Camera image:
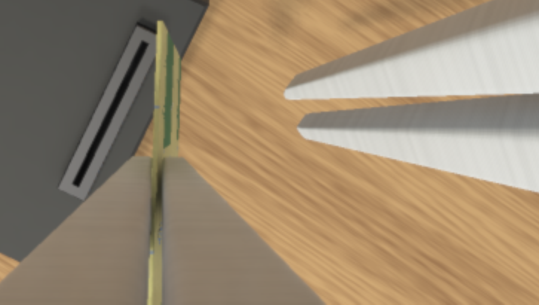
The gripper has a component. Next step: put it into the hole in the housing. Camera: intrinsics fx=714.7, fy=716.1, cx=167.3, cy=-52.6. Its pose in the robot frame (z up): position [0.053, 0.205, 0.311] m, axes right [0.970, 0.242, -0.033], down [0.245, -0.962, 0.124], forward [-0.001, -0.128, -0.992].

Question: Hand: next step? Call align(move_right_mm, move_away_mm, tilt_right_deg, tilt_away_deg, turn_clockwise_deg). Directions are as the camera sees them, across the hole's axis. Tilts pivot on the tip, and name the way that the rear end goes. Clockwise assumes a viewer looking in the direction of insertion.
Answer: align(-22.5, 5.8, 5, 20, 25)

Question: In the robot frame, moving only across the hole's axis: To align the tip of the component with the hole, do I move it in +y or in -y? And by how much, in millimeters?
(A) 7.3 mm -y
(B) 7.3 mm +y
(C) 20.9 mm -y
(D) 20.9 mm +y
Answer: A

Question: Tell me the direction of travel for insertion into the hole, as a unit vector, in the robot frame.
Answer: [0.00, 0.00, -1.00]

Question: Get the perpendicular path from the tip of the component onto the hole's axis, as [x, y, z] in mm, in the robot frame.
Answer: [-22.1, -7.3, 0.0]

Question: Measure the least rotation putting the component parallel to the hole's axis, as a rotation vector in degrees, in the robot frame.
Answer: [20, 6, 0]

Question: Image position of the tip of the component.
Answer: [176, 156]

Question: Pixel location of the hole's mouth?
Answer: [109, 114]

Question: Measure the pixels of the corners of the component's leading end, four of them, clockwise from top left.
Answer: [178, 64], [181, 64], [175, 253], [172, 253]

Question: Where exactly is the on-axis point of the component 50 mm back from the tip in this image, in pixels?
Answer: [166, 168]

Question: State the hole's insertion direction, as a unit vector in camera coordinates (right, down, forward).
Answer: [0.03, -0.12, 0.99]

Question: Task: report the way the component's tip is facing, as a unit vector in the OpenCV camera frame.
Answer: [0.06, 0.23, 0.97]

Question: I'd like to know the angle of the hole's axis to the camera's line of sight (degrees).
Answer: 21°

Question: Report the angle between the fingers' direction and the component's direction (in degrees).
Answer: 16°

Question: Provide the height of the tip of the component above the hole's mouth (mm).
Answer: 36.7 mm

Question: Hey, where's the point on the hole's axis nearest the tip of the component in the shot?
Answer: [95, 160]

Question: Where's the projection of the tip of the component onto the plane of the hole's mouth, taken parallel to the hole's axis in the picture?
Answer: [179, 110]
